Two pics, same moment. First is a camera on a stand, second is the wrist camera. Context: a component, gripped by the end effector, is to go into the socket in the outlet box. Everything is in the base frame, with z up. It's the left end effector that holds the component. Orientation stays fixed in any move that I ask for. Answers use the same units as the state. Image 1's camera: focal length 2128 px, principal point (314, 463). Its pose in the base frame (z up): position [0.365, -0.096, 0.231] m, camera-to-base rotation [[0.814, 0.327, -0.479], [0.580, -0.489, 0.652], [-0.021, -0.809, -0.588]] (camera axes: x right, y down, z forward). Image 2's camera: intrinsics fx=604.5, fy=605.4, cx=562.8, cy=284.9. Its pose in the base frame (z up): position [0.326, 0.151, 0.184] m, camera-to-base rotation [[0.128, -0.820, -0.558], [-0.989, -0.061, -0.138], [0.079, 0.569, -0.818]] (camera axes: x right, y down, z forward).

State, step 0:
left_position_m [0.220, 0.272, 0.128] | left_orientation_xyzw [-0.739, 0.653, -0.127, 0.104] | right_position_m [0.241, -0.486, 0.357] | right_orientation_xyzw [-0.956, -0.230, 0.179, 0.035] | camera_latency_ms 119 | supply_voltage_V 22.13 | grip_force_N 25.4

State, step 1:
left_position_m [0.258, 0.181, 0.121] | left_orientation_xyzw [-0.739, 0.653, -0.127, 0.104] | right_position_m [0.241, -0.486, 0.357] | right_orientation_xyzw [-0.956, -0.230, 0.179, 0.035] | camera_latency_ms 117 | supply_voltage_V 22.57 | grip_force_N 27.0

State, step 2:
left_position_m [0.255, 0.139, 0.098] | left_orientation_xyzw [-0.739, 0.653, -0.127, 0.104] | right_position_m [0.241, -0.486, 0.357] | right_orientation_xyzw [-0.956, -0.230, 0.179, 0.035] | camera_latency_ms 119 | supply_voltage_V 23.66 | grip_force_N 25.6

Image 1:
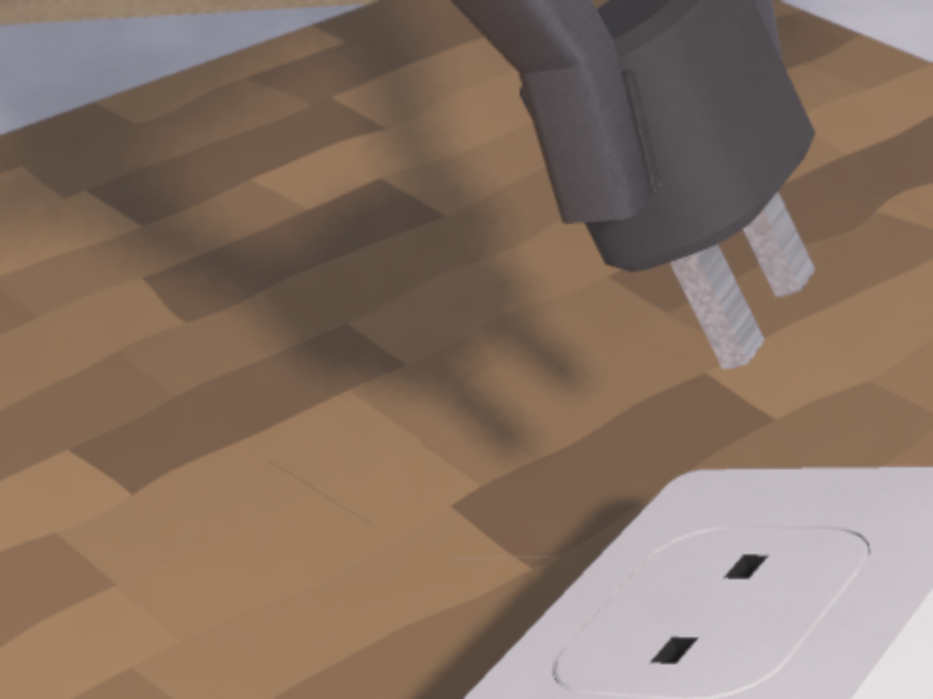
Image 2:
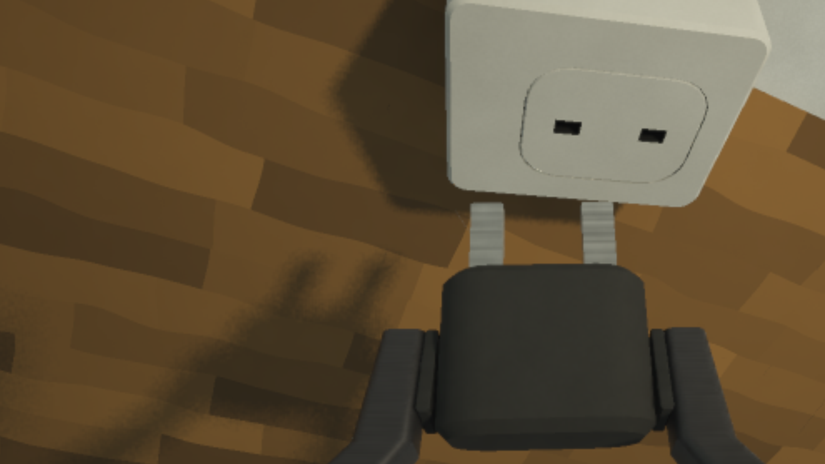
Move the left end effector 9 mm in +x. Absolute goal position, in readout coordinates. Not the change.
[0.264, 0.139, 0.098]
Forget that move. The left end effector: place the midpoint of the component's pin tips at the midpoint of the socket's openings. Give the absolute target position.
[0.259, 0.120, 0.062]
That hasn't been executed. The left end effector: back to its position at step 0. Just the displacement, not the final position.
[-0.035, 0.133, 0.030]
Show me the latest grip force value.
25.6 N
